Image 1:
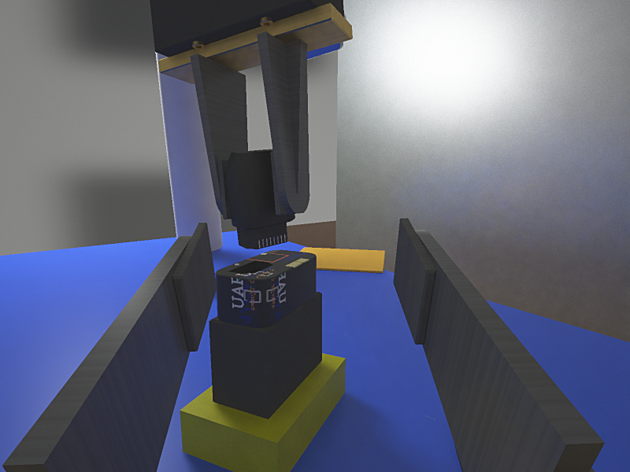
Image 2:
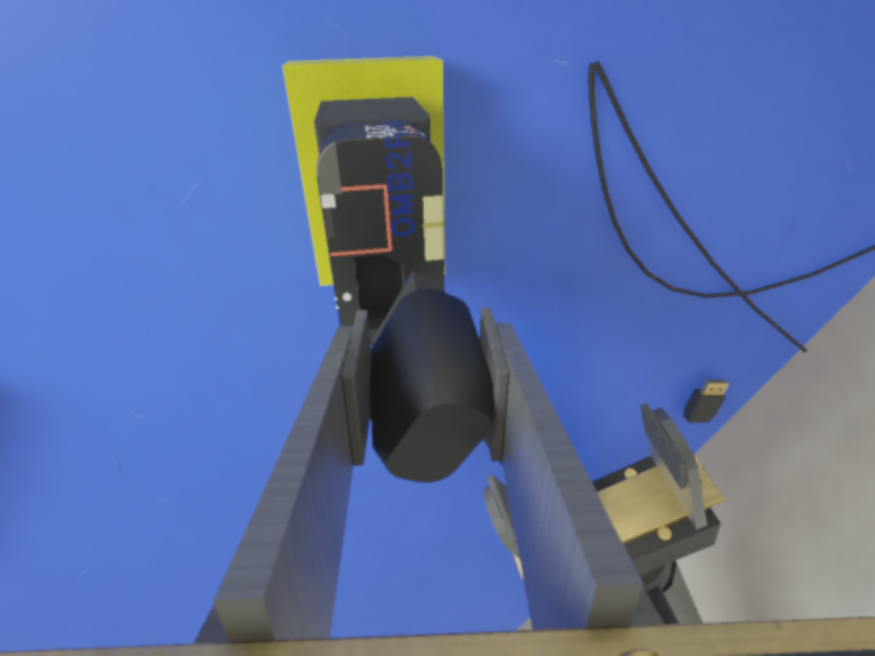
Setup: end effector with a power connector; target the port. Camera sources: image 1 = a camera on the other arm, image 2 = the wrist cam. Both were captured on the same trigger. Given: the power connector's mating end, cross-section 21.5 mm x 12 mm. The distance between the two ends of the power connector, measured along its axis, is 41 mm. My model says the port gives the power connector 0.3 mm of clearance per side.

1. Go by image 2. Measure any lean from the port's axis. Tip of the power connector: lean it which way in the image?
Left
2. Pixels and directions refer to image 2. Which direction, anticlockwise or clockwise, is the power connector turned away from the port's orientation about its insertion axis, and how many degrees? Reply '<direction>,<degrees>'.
clockwise,30
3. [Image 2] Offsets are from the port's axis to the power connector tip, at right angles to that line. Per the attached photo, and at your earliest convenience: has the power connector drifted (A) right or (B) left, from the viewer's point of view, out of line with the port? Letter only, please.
A
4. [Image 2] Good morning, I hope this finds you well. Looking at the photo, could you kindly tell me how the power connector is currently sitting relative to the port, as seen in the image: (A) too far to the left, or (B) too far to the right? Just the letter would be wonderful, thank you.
B
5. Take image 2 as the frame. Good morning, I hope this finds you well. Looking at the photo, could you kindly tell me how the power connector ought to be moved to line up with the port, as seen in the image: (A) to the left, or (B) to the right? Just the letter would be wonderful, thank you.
A
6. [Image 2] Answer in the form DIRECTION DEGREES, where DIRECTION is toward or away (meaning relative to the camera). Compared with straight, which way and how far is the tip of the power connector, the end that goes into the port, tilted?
toward 6
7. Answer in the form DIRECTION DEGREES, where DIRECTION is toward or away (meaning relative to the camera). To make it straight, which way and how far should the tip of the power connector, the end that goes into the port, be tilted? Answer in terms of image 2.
away 6
